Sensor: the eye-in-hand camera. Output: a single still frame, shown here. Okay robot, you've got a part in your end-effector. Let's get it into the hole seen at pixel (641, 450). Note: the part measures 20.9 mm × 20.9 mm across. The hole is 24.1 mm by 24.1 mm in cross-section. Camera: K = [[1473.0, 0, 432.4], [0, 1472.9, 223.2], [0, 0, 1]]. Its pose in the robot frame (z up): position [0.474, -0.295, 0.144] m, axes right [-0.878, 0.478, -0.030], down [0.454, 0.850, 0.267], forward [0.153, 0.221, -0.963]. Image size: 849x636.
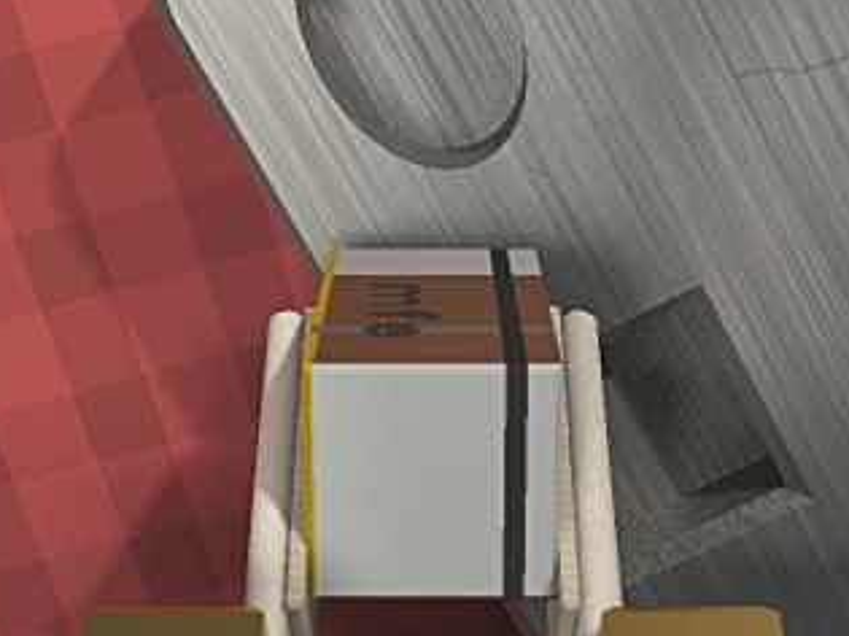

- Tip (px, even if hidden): (432, 343)
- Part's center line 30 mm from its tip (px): (432, 461)
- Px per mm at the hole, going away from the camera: 8.5
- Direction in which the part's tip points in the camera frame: [0.00, -0.25, 0.97]

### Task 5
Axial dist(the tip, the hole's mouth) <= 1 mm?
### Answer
No
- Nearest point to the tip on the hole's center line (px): (644, 462)

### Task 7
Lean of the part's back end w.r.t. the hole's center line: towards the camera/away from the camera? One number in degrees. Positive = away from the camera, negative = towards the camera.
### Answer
-1

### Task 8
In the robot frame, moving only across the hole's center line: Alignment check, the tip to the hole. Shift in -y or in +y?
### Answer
+y

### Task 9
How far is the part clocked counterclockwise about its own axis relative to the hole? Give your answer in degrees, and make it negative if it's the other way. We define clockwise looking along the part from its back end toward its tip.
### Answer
-29

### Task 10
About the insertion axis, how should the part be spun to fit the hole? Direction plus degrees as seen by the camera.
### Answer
CCW 29°

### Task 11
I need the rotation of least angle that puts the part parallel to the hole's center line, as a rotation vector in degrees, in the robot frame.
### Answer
[0, 2, 0]

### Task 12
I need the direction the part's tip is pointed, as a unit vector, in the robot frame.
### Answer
[0.03, 0.00, -1.00]

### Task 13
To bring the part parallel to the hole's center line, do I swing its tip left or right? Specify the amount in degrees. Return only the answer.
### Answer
Right, 2°

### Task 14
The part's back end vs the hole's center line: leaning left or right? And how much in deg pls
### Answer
Right, 2°

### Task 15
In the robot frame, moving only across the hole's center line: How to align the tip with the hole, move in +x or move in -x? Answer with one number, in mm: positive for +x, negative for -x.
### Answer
-13.4

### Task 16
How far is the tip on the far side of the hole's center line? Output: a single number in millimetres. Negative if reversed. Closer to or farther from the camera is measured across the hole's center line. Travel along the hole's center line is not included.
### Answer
-15.7

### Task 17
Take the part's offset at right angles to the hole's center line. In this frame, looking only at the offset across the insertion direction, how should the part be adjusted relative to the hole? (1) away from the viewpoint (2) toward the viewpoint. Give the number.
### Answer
1
